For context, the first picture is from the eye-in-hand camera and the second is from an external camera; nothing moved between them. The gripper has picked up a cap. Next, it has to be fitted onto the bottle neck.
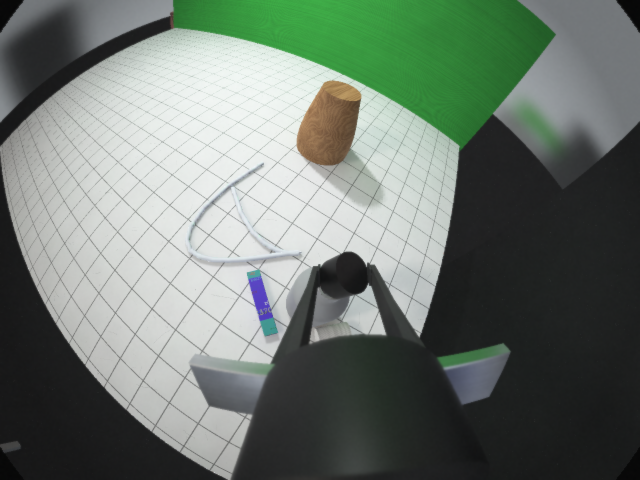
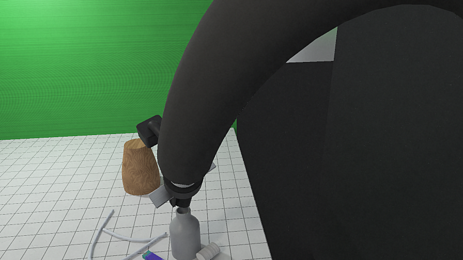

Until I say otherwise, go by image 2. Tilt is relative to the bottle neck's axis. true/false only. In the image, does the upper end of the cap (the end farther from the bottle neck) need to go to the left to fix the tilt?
true
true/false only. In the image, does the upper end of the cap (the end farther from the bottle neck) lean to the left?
false
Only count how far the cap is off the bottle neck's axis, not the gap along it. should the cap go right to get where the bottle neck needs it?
yes
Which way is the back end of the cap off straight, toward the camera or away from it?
Away from the camera, by 8°.
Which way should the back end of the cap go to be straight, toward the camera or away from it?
Toward the camera, by 8°.
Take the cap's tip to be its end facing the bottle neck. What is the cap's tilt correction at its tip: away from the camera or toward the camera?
The tip needs 8° away from the camera.
